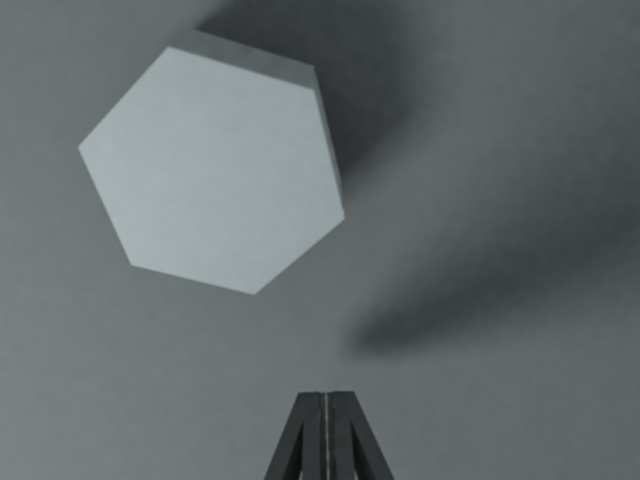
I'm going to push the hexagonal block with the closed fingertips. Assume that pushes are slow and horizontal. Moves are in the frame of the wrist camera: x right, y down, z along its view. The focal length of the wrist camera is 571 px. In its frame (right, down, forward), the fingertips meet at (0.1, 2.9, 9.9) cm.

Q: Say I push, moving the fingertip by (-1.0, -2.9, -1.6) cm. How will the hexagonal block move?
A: It slides along with almost no turn.
